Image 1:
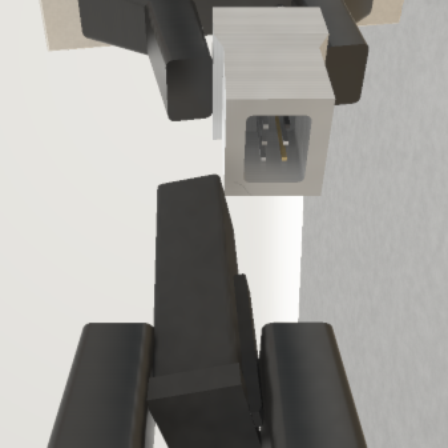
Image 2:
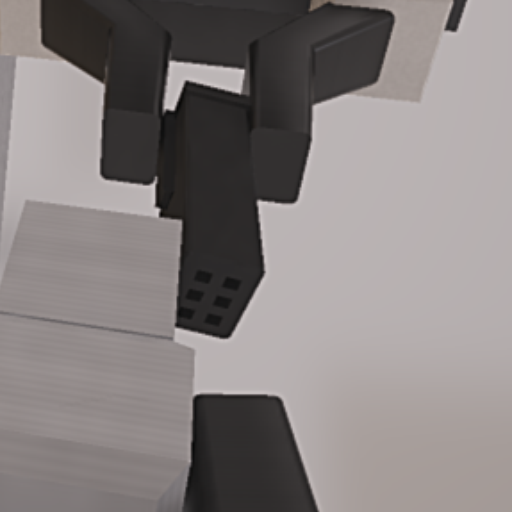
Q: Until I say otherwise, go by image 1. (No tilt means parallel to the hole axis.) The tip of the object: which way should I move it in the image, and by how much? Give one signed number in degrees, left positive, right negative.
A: -3°
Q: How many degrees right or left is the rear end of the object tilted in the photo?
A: 3° right.
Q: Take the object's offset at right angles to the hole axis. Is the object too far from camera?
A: Yes
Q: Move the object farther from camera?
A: No
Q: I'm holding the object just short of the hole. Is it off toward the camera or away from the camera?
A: It's off away from the camera.
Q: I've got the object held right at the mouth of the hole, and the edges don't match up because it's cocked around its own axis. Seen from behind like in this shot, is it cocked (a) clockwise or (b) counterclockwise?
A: b
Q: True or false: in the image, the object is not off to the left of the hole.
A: False
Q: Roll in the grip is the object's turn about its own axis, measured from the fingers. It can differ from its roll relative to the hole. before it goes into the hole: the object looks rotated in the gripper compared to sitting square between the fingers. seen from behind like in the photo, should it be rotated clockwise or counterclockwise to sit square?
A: clockwise
